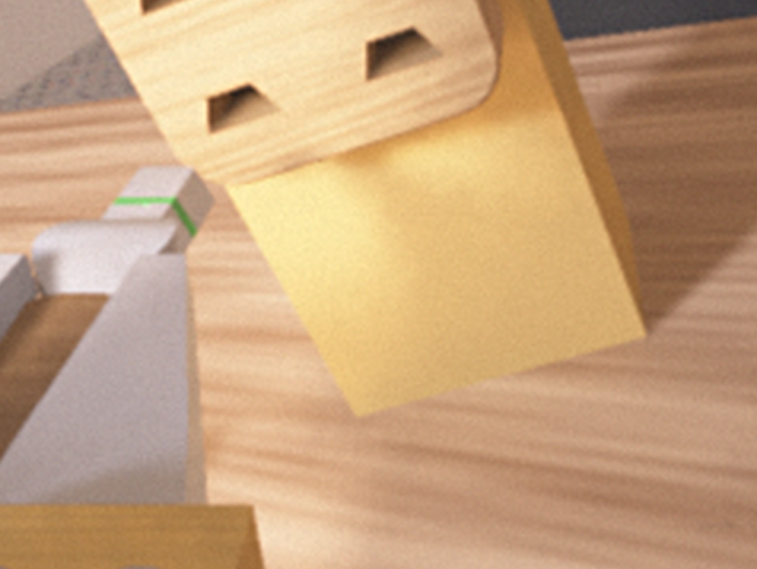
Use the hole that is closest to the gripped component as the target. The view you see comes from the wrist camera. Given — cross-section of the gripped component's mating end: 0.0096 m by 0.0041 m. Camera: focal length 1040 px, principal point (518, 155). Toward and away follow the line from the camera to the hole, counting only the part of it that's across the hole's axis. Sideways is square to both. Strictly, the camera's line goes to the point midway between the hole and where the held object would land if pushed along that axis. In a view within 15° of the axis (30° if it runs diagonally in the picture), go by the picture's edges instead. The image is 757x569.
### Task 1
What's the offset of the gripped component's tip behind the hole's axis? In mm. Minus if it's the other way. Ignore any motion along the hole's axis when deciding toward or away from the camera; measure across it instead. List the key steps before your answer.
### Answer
Leading end at (171, 182), hole at (236, 106)
Gap along the axis ≈ 24.0 mm
Pushed straight in, it lands at (227, 93)
Its miss has a component of 6.8 px toward the viewer
Scale that way ≈ 6.65 px/mm
Offset = 6.8 / 6.65 = 1.0 mm
Answer: -1.0

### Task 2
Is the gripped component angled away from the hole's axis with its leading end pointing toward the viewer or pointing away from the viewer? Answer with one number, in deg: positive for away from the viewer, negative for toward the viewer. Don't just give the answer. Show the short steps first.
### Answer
Leading end at (171, 182)
30 mm back along its center line: (68, 330)
If it were straight, that would be at (62, 354)
The difference has a component of 23.3 px toward the viewer
At about 9.01 px/mm, that's 23.3 / 9.01 = 2.6 mm
Its tail end leans asin(2.6 / 30) = 5° that way, so its leading end points away from the viewer
Answer: 5

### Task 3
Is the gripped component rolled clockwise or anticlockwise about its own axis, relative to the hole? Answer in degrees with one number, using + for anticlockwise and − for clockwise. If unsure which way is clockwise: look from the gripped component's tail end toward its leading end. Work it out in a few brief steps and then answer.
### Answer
Across its leading end, its midline runs from (128, 183) to (213, 182)
Matched to the hole, that would run from (133, 196) to (209, 169)
So it's rolled about 20° clockwise
Answer: -20
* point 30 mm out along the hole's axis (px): (165, 226)
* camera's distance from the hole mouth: 14.2 cm
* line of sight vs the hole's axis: 29°
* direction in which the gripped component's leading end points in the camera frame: [-0.02, -0.39, 0.92]
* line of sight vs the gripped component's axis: 30°
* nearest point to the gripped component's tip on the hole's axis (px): (182, 197)
